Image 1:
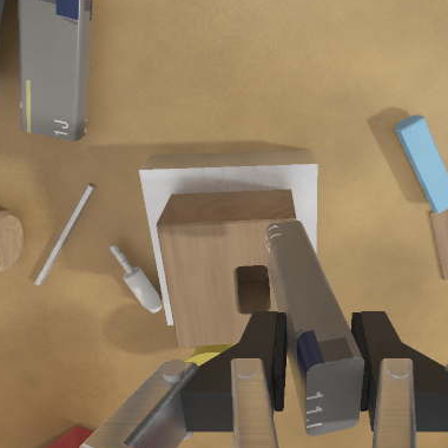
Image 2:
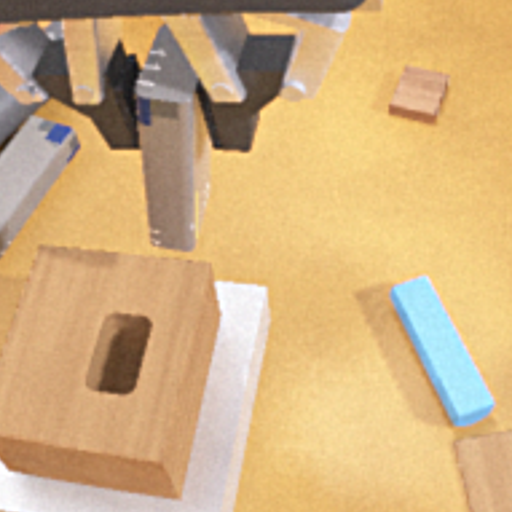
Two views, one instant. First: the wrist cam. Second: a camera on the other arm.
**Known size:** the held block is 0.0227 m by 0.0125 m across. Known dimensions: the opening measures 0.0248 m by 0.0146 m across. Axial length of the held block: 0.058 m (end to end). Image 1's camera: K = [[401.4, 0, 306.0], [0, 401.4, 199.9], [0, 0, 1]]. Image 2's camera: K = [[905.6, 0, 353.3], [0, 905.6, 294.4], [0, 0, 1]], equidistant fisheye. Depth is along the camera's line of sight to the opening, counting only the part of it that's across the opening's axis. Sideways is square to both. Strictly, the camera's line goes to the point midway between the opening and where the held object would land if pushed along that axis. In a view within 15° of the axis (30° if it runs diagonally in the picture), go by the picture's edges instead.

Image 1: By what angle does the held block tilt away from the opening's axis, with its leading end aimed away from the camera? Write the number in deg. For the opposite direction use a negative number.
-2

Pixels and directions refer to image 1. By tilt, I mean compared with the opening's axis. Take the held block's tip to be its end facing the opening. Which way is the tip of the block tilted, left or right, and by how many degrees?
Left, 7 degrees

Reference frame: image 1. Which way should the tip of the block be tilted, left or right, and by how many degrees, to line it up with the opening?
Right, 7 degrees

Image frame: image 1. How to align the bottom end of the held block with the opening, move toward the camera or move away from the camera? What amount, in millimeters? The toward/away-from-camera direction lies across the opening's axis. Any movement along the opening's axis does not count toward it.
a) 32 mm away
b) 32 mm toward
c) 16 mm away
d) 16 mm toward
a

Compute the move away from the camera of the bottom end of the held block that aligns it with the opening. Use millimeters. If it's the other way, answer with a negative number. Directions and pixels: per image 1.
32

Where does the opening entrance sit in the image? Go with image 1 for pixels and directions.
(252, 290)

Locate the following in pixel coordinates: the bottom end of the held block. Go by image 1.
(285, 250)

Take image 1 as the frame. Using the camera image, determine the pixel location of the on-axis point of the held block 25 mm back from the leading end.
(301, 298)

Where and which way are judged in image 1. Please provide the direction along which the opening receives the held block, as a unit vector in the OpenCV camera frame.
[-0.10, -0.42, 0.90]

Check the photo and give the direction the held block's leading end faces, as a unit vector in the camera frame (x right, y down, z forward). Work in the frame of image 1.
[-0.23, -0.44, 0.87]

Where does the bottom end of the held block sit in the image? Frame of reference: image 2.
(180, 214)

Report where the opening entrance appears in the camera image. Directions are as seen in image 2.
(118, 352)

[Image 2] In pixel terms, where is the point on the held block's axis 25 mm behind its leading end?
(177, 156)

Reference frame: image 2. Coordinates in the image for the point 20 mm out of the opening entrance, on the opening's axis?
(102, 314)

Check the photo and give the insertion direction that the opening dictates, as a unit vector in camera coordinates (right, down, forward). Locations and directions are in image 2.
[-0.01, 0.54, 0.84]

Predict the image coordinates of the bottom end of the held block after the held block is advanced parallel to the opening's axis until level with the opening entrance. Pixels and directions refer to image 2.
(191, 260)

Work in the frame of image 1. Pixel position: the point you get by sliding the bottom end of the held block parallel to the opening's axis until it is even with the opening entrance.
(282, 221)
